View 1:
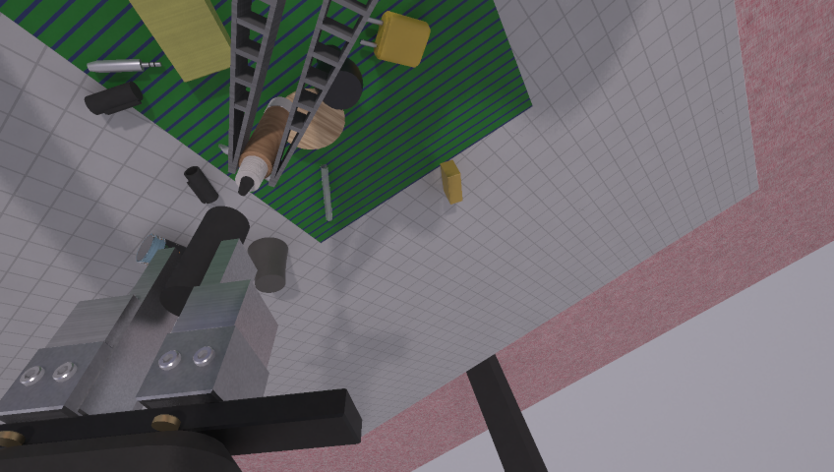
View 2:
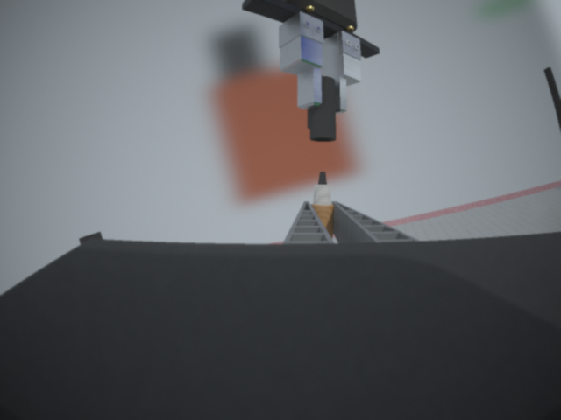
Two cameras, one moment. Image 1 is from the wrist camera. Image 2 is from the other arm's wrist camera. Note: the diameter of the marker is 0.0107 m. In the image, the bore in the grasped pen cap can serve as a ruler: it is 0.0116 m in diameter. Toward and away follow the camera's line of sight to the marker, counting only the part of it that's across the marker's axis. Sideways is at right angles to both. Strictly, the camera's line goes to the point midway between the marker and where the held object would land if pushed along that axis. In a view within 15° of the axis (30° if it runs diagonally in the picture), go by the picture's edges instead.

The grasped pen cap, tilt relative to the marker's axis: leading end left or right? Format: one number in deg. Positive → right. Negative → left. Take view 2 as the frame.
0
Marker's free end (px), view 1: [242, 192]
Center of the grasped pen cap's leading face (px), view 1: [227, 222]
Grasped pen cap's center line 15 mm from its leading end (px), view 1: [213, 251]
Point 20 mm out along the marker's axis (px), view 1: [226, 225]
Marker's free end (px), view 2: [322, 171]
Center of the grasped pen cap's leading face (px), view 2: [322, 139]
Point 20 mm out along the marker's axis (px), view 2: [322, 137]
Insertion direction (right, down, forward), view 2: [-0.01, 1.00, 0.10]
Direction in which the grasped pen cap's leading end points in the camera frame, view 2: [-0.01, 1.00, 0.10]
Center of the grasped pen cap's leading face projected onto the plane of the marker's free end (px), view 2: [322, 171]
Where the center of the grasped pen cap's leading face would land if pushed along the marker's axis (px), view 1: [242, 192]

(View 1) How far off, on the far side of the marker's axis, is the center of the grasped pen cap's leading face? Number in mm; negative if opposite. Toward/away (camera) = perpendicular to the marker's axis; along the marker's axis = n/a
0.0
